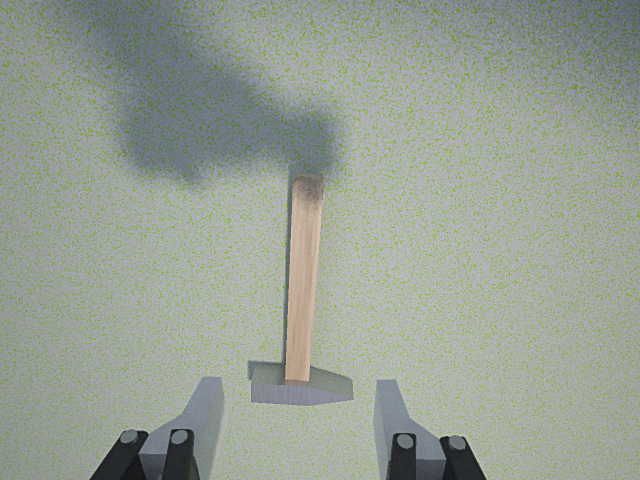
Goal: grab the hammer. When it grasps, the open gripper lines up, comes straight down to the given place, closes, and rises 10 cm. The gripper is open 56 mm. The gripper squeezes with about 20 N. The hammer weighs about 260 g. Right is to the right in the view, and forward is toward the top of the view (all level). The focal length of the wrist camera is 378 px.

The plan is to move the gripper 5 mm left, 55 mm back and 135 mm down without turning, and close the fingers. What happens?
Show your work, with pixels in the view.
Open fingertips: [270, 308] and [344, 309]
Their height above the table: 5 mm
Way in: clear.
The fingers overlap it by 11 mm from their tips.
Width at the pads: 21 mm
Once gripped, the pads press on it head-on.
Weight: about 260 g
Center of mass: [294, 375], 63 mm horizontally from the middle of where it's gripped
The pads can hold that.
Answer: It's held firmly, and lifts cleanly.

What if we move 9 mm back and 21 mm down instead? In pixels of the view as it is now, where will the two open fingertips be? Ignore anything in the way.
[238, 375] and [368, 377]

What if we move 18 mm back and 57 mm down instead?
[255, 338] and [360, 339]

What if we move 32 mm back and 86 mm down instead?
[265, 323] and [356, 325]

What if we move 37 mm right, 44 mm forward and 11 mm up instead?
[323, 325] and [514, 327]

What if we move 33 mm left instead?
[137, 398] and [286, 401]

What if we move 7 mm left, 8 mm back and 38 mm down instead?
[231, 346] and [349, 348]

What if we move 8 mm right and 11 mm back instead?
[248, 421] and [394, 423]

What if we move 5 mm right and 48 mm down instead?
[258, 320] and [373, 321]
